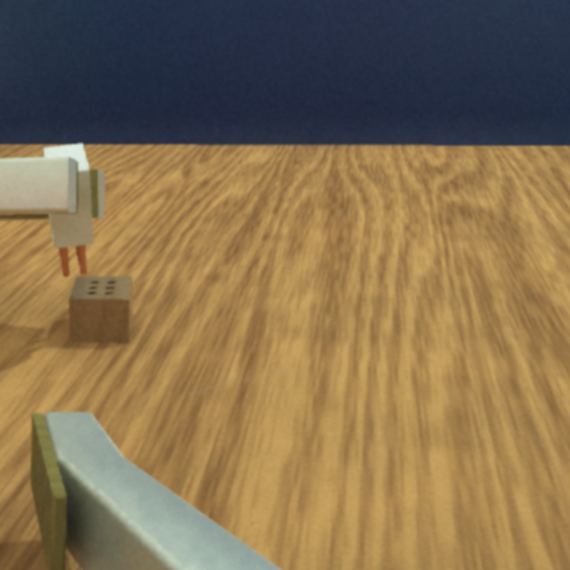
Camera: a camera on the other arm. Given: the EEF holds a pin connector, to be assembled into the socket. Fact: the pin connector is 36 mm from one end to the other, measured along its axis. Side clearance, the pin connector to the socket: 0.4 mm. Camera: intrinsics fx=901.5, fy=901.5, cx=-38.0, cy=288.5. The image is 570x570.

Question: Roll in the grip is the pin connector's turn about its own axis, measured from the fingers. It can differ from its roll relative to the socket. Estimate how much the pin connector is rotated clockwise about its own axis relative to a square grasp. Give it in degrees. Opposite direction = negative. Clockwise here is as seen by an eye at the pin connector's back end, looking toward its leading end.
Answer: -19.9

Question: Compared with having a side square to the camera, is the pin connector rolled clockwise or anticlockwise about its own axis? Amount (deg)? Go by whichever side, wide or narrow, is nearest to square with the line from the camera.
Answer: anticlockwise, 4.1°

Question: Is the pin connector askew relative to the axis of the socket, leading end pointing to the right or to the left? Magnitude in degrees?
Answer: right, 1.7°

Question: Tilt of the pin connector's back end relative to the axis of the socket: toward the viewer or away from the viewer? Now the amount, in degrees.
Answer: toward, 17.6°

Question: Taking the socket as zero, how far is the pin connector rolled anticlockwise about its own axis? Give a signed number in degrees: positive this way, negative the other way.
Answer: 11.6

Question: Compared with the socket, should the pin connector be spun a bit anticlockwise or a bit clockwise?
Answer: clockwise

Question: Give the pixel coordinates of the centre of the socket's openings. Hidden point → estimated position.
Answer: [101, 287]

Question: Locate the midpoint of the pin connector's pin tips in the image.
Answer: [73, 264]

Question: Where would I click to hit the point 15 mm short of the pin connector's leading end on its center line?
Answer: [70, 221]

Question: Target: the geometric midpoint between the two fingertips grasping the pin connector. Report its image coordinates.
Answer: [87, 190]

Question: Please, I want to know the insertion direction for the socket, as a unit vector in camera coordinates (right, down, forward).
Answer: [0.06, 0.95, 0.30]

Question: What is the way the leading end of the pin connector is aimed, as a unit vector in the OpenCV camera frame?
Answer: [0.13, 0.81, 0.57]

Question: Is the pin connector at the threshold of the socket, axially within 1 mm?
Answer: no

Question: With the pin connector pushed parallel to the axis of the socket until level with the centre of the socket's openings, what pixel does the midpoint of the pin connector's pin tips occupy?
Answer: [73, 289]

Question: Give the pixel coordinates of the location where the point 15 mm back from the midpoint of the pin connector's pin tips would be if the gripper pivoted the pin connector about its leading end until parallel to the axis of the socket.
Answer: [71, 215]
